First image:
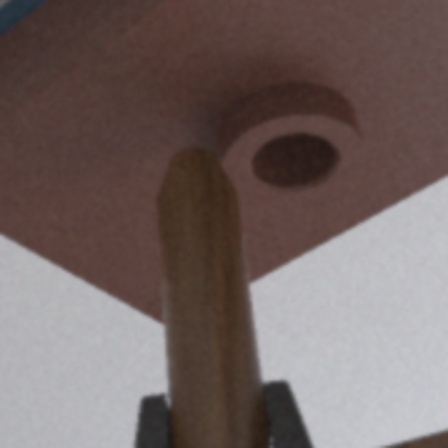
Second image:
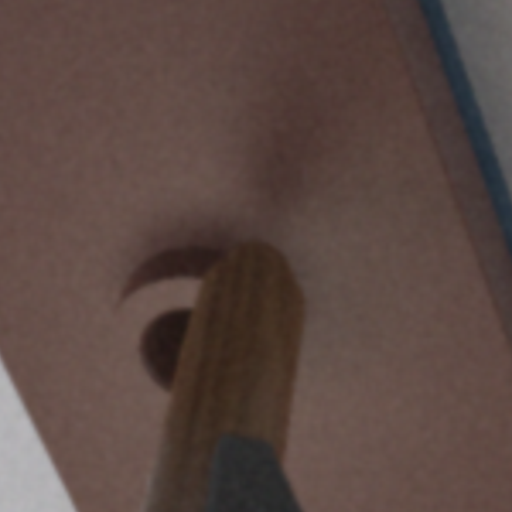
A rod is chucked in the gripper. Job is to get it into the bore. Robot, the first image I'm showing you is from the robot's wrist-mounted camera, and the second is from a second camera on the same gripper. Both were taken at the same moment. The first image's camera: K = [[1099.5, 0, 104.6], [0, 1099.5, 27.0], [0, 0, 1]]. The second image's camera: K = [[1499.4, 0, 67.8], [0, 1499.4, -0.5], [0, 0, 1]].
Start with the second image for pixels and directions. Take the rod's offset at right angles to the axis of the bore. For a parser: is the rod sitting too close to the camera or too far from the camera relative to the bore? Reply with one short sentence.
It is too close to the camera.

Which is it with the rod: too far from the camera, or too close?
Too close to the camera, 16 mm.

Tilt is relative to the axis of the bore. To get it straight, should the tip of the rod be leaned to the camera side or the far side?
Lean it 2° to the camera side.

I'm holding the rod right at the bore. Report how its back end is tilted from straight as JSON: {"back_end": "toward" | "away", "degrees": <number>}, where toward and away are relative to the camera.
{"back_end": "toward", "degrees": 2}

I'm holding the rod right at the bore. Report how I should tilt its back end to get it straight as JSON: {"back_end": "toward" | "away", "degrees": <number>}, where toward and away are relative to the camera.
{"back_end": "away", "degrees": 2}

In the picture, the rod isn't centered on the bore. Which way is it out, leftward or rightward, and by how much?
Rightward, 5 mm
